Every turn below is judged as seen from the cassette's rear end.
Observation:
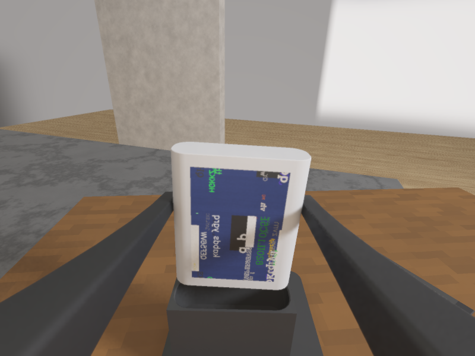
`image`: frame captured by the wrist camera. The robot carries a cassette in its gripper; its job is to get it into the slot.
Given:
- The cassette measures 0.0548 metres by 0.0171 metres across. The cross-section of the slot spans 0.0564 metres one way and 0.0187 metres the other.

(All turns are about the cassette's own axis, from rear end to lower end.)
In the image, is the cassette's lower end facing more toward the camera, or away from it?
away

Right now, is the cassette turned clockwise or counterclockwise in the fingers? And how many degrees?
0°
